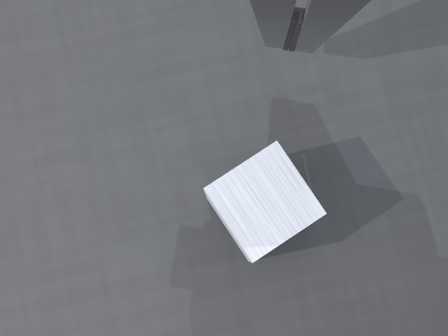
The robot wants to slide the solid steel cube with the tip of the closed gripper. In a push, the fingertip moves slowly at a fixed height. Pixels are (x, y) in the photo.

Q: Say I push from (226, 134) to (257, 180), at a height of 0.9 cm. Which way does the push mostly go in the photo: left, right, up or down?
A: down

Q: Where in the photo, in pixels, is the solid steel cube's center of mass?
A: (261, 205)

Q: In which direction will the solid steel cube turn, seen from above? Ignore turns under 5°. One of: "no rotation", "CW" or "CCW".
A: CW
